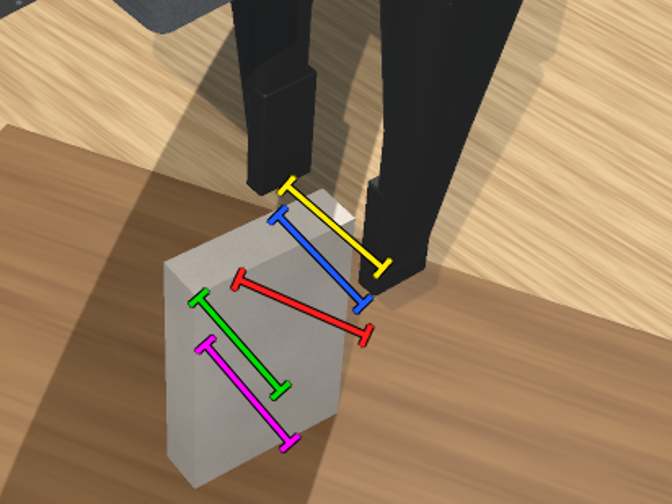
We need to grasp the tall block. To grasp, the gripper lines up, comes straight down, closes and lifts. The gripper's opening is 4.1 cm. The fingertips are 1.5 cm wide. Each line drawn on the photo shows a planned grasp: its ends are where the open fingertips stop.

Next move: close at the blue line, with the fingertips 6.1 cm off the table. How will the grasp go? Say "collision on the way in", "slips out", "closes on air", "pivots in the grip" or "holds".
holds
